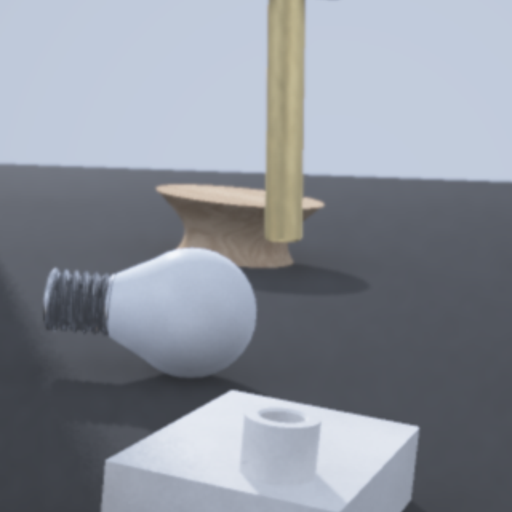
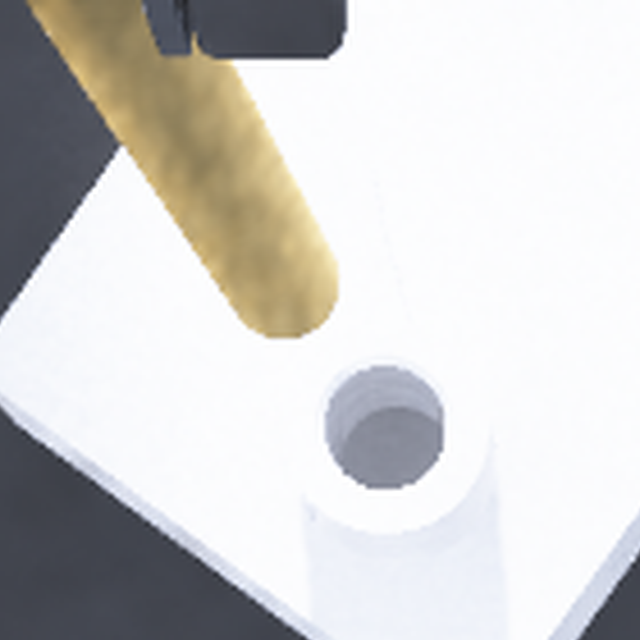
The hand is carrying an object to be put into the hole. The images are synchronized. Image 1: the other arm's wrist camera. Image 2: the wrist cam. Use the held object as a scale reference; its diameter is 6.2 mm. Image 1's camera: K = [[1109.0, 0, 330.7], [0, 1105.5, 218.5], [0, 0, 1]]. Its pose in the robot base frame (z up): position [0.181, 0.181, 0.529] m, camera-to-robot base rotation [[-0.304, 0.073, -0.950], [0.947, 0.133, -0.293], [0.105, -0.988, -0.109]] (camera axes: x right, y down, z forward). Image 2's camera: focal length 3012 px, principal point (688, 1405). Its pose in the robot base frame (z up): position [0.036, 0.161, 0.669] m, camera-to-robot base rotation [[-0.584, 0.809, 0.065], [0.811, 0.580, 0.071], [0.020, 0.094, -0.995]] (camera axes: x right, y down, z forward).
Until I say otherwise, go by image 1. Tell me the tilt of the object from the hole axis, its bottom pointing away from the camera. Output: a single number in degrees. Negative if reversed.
-1

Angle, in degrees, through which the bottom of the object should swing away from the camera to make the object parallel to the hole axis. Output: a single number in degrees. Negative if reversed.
+1

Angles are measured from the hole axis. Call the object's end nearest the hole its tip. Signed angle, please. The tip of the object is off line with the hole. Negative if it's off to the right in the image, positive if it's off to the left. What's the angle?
-5°

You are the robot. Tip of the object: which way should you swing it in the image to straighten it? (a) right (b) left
b
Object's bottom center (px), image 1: (283, 240)
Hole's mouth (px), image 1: (283, 415)
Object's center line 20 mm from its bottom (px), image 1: (285, 118)
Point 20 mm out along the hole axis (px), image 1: (295, 298)
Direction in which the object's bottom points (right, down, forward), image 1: [-0.02, 1.00, 0.09]
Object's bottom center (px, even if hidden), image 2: (285, 284)
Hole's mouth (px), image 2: (384, 426)
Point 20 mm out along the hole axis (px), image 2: (355, 344)
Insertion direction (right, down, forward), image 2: [-0.02, -0.09, 1.00]
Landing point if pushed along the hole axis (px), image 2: (338, 415)
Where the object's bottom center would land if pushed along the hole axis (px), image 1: (265, 413)
